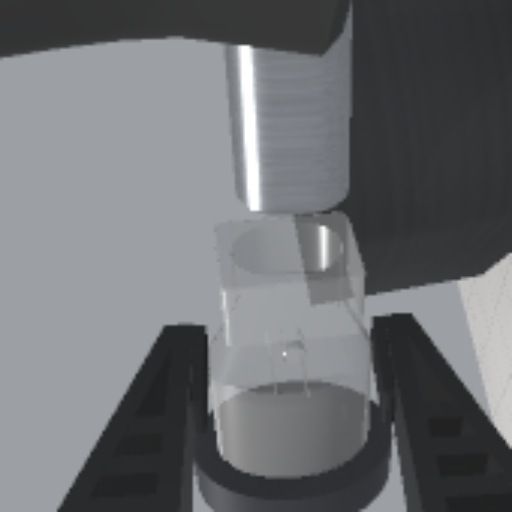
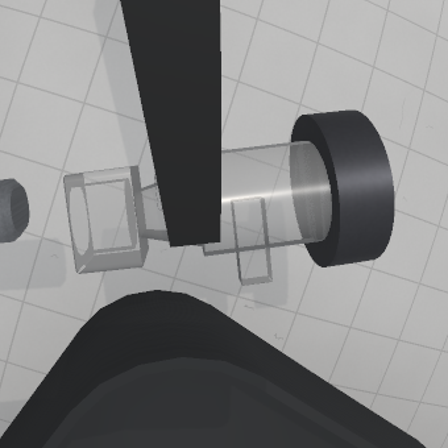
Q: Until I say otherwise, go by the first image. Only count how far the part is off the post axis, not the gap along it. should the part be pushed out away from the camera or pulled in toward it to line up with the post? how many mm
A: pulled in toward the camera, 3.1 mm
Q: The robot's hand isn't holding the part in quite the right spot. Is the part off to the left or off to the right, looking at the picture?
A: It's off to the left.
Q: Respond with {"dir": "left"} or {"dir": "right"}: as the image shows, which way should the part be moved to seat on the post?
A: {"dir": "right"}
